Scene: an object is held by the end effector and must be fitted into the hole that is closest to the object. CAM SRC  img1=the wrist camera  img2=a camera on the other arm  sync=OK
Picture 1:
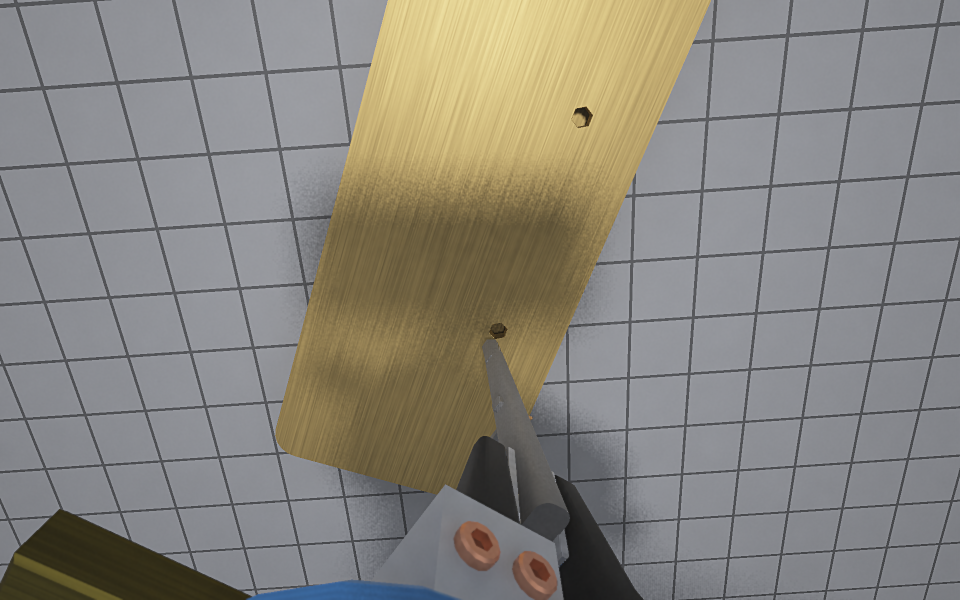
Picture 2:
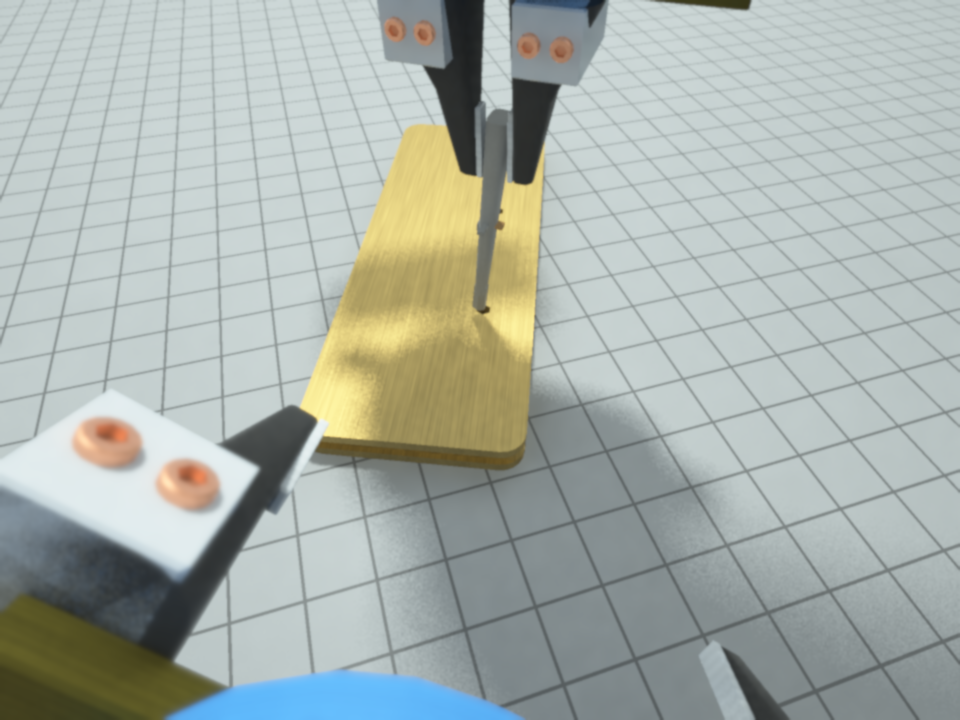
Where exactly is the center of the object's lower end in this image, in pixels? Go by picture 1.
[490, 346]
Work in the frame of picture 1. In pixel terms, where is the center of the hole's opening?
[498, 331]
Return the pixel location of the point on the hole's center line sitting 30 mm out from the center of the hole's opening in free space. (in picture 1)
[503, 376]
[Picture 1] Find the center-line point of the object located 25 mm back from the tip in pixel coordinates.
[502, 386]
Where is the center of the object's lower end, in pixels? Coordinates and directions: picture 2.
[479, 306]
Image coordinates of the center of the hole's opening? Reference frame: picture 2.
[483, 309]
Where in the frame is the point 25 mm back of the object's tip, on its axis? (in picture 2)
[485, 254]
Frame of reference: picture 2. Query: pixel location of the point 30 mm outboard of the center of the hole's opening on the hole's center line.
[484, 249]
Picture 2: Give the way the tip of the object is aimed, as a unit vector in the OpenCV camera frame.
[-0.09, 0.67, 0.73]
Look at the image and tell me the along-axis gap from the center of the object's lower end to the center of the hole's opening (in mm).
4.9
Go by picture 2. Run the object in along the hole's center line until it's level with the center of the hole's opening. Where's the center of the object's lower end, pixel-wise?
[479, 315]
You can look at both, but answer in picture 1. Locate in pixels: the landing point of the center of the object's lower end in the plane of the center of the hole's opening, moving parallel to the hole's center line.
[490, 339]
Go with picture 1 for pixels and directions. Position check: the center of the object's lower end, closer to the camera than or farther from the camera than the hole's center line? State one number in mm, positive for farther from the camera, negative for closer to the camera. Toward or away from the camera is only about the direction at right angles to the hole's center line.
2.6
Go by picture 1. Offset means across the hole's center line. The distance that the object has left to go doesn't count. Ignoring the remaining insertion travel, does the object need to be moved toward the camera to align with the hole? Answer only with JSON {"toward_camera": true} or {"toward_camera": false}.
{"toward_camera": true}
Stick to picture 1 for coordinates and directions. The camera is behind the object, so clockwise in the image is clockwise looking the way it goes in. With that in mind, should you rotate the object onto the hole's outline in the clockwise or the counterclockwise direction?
Rotate it in the counterclockwise direction.
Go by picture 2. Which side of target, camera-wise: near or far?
Near.
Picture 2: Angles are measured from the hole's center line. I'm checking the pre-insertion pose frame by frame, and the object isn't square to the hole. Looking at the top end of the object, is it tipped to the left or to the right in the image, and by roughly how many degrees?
To the right, about 4.7°
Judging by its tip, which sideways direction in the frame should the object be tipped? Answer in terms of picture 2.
Right
